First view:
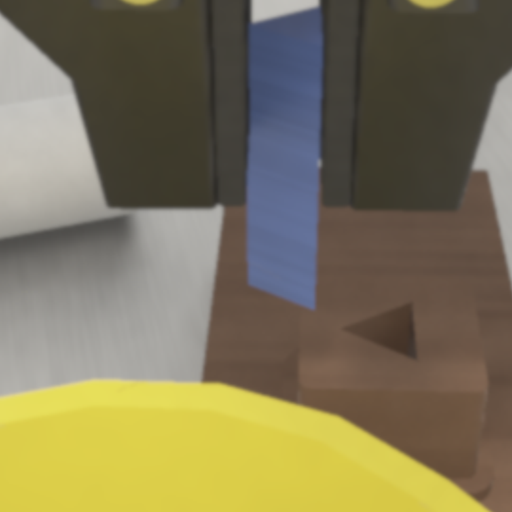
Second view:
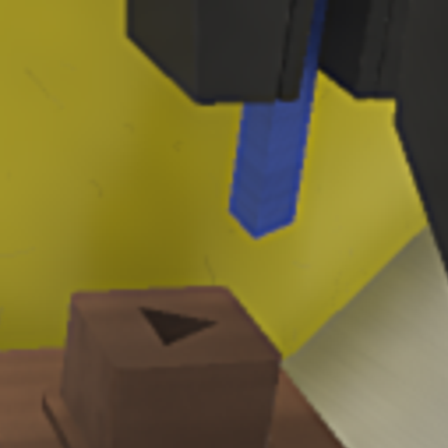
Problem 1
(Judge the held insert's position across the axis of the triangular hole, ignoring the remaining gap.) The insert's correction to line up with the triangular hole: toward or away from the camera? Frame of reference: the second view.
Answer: Toward
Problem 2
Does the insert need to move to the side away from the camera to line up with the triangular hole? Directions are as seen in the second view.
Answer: No
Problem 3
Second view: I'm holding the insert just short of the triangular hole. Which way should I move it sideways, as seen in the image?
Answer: Left.
